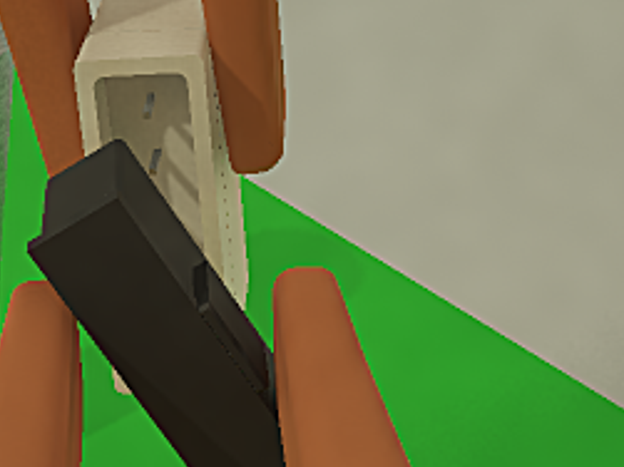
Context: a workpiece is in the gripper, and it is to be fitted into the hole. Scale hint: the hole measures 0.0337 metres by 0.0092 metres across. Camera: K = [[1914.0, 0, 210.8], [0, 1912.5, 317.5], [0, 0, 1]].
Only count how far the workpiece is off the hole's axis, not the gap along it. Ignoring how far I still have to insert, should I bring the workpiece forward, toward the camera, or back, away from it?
I should bring it back.
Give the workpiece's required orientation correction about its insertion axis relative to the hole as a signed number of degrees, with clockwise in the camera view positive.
27°
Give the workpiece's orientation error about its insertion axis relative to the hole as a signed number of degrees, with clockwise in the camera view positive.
-27°
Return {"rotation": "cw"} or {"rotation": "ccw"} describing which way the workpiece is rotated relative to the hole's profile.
{"rotation": "ccw"}
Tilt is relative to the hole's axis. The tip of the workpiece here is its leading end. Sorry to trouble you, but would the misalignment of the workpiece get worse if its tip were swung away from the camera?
Yes
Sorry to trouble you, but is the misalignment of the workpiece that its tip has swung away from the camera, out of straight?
Yes
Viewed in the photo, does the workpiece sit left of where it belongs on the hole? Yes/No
No
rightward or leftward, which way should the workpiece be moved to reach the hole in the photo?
leftward
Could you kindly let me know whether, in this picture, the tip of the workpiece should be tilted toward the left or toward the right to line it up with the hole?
The tip should be tilted toward the right.
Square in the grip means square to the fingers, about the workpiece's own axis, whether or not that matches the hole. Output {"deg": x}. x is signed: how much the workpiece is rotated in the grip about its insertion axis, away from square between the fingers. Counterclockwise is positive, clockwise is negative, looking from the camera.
{"deg": 30}
